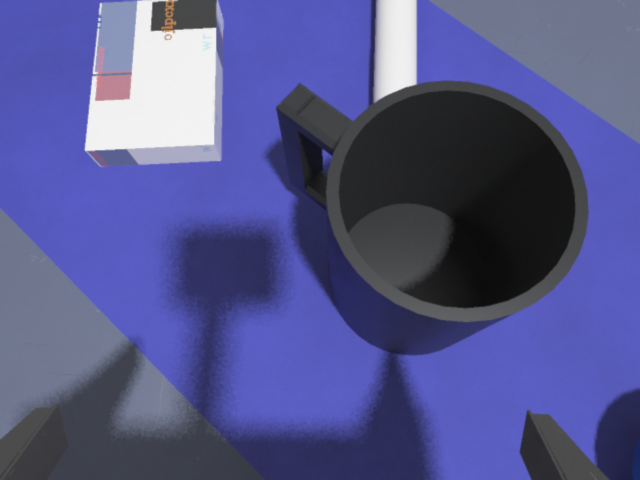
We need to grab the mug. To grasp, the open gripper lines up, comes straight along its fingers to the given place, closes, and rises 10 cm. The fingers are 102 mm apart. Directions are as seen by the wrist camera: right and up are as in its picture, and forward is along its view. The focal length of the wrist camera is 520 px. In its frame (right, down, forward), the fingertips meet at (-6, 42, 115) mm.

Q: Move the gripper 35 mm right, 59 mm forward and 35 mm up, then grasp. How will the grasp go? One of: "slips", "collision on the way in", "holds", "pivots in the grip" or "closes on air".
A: holds

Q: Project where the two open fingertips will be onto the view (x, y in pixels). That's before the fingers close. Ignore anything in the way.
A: (253, 259) and (558, 260)
